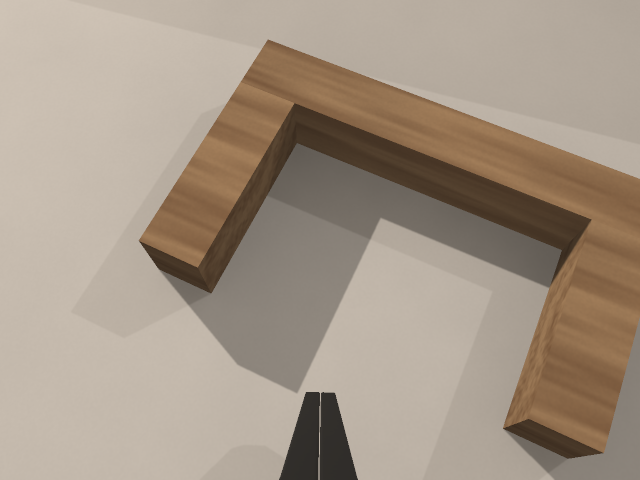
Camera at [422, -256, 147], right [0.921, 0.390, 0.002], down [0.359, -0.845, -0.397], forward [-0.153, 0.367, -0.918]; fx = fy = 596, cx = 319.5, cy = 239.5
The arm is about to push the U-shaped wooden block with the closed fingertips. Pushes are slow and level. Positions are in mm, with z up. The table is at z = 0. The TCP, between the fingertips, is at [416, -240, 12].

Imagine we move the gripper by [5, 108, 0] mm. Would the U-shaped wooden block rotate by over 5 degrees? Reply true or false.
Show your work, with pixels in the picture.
The push goes from [320, 412] to [483, 59].
In the picture, it goes mostly up.
The center of mass is at [419, 201]. Projected to the push's height, it's at [420, 197].
The push's line passes through the center of mass.
Pushing up, through the center of mass, slides it with almost no turn.
Answer: false

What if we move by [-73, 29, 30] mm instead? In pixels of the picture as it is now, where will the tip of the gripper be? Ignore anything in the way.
[54, 121]

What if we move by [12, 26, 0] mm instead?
[409, 328]
